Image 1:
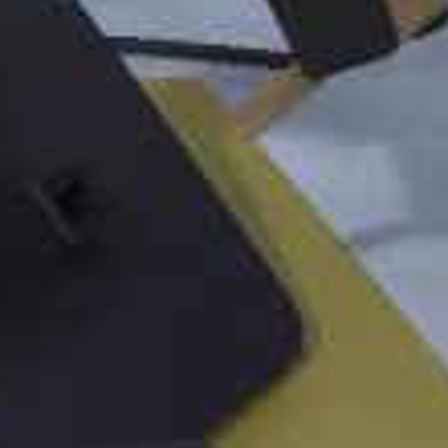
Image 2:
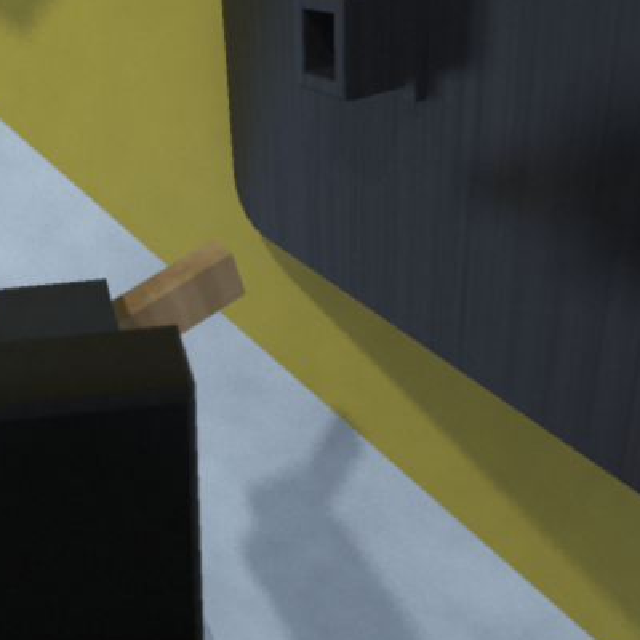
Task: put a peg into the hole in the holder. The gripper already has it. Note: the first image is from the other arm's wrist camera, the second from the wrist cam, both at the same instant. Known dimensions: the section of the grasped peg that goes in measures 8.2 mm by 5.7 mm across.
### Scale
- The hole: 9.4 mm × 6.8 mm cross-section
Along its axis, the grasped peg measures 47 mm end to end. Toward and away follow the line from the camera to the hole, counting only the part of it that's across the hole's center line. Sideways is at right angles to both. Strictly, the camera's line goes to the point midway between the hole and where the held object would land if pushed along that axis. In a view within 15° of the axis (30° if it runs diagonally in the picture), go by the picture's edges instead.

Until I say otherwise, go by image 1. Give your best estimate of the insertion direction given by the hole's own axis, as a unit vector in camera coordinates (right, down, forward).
[-0.62, 0.38, 0.69]
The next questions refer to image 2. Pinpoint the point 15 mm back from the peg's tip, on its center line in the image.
x=151, y=314
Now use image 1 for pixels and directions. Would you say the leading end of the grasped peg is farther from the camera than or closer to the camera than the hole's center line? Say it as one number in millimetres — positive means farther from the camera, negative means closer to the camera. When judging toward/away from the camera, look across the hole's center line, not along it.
33.0
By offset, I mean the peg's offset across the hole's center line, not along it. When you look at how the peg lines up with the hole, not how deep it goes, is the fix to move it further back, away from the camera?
No
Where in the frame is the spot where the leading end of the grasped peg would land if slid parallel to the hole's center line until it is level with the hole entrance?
x=195, y=165
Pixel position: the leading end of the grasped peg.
x=241, y=127
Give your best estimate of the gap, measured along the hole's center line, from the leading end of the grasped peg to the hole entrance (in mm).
14.4 mm
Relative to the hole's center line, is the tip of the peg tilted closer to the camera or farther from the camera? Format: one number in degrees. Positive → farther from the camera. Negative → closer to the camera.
-14.3
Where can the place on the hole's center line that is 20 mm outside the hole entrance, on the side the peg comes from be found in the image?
x=143, y=140
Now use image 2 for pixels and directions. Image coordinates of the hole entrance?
x=318, y=44
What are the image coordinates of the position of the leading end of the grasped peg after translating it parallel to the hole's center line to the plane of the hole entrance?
x=305, y=241
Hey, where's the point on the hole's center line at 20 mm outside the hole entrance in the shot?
x=194, y=73
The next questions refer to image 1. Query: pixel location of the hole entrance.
x=78, y=199
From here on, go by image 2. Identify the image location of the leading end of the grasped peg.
x=229, y=266
